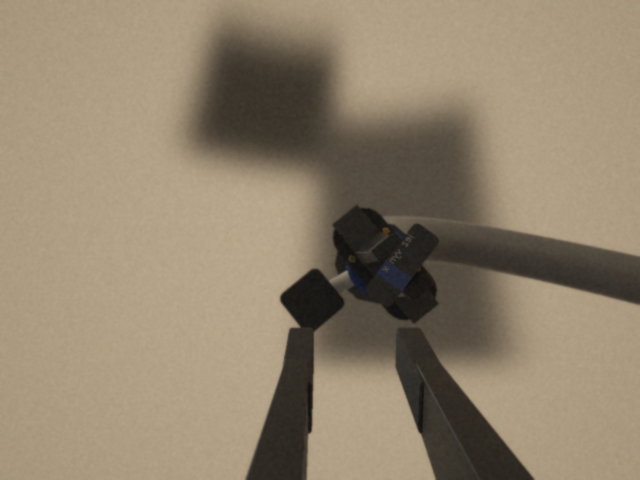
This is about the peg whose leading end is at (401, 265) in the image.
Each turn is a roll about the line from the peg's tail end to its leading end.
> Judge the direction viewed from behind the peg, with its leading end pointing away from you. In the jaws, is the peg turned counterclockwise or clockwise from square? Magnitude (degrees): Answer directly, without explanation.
Clockwise, 14°
